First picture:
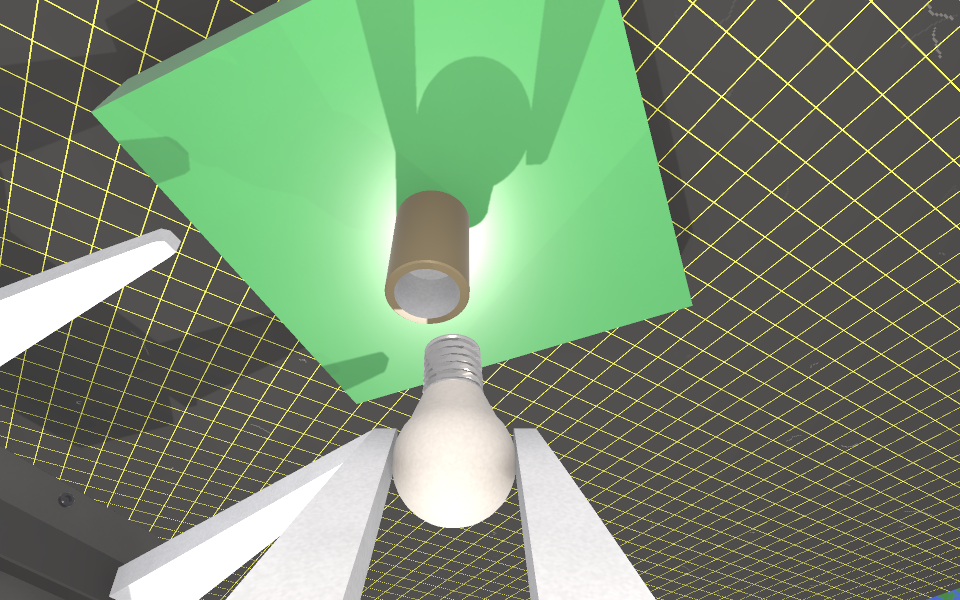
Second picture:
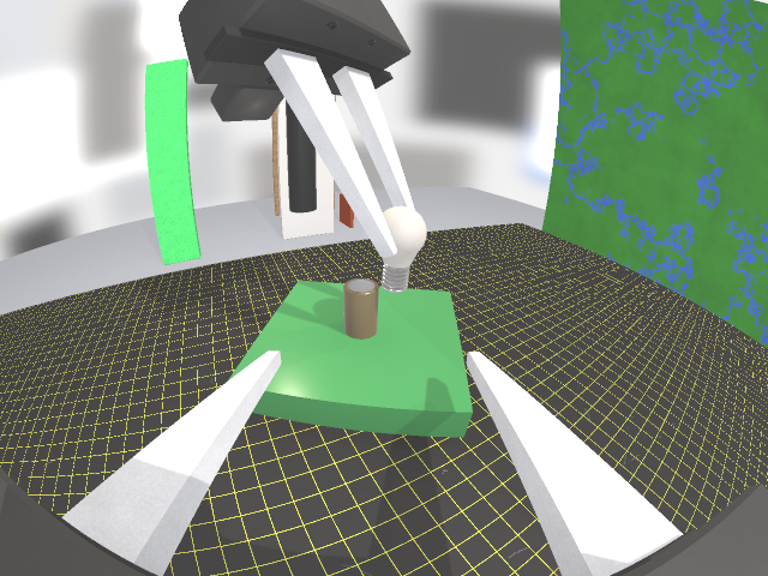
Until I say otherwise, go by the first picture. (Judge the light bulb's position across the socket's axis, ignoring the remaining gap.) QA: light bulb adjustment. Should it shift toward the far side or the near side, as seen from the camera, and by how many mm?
Near side, 17 mm

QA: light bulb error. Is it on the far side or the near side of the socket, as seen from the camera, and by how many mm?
Far side, 17 mm

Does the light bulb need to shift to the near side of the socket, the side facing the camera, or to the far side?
near

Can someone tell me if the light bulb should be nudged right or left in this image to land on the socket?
It should be nudged left.

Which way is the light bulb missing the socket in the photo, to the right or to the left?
It's missing it to the right.

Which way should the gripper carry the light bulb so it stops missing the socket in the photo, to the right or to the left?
It should carry it to the left.

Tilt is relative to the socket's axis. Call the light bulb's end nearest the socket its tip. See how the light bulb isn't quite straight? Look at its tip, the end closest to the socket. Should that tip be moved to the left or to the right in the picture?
Right

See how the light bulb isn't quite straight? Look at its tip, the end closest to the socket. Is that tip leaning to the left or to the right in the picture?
Left

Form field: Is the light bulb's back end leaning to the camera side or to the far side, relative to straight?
The back end leans 2° to the far side.
